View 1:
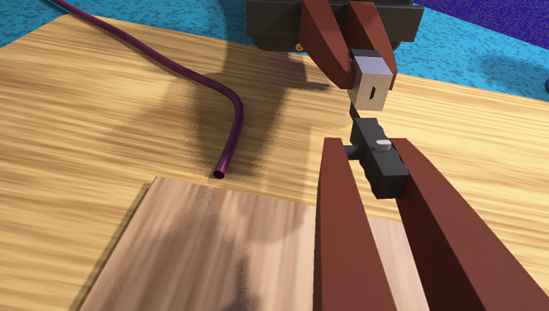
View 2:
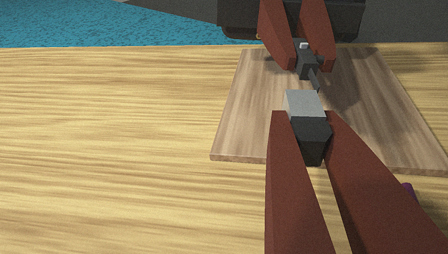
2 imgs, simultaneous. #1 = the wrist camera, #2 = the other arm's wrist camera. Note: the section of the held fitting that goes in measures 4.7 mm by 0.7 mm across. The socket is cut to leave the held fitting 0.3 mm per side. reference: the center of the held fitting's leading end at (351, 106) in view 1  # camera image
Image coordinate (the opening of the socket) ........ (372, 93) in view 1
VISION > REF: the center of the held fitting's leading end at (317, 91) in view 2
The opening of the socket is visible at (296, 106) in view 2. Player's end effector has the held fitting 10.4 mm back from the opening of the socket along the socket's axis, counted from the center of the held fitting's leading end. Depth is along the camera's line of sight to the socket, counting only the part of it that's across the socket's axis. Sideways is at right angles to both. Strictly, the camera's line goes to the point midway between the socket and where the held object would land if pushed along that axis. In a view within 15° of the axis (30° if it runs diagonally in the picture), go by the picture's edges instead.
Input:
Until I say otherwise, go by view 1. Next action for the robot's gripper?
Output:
Tilt the held fitting's rear end 4° left, pivoting on its tip. Turn it 2° clockwise, as seen from its rear end. Shift the held fitting 8.5 mm right and 5.3 mm away from the camera. Then guide it straight in.
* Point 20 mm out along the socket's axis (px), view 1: (388, 124)
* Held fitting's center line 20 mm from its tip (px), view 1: (368, 141)
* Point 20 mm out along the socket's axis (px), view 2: (289, 77)
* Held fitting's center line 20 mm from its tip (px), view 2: (305, 64)
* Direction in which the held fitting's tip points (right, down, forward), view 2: [0.02, 0.68, -0.73]
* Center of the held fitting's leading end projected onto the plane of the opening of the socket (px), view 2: (324, 106)
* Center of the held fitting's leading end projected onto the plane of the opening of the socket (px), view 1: (345, 91)

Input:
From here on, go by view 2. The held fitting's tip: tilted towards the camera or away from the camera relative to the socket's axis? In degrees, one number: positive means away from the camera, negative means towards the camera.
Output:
3

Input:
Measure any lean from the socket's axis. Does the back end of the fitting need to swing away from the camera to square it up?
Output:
Yes
